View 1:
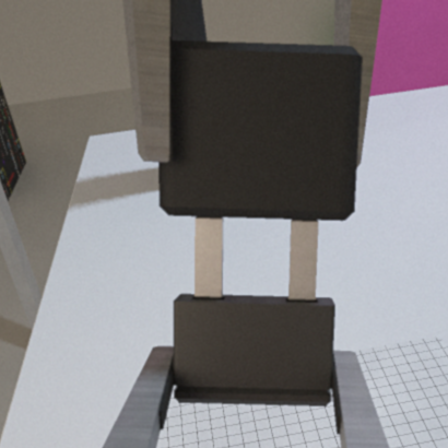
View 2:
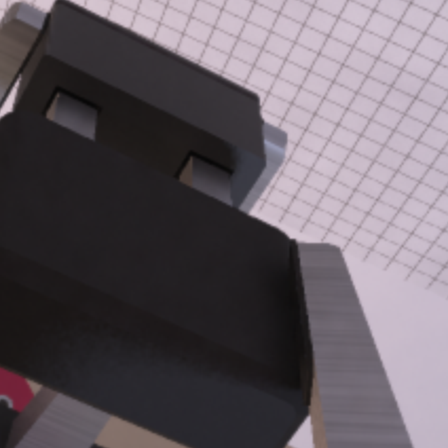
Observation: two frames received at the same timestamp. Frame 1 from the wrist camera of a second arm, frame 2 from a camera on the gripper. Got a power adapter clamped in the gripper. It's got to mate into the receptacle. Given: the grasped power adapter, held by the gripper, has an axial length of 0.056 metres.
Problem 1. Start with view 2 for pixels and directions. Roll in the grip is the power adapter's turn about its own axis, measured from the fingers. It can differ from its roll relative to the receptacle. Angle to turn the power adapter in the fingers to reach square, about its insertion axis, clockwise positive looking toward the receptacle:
-26°
